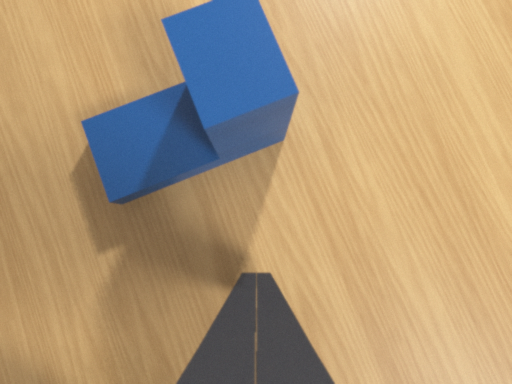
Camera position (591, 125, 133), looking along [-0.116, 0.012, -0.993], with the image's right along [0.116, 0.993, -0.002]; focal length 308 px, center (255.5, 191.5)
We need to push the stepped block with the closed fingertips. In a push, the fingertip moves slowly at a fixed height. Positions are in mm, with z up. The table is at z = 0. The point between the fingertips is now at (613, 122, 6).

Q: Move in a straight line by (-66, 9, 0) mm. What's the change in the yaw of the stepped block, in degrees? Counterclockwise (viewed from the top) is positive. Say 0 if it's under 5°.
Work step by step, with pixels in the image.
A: The push goes from (256, 284) to (259, 124).
In the image, it goes mostly up.
The center of mass is at (210, 107). Projected to the push's height, it's at (215, 120).
The push's line passes right of the center of mass.
Pushing up, right of the center of mass, turns it counterclockwise.
Answer: 21
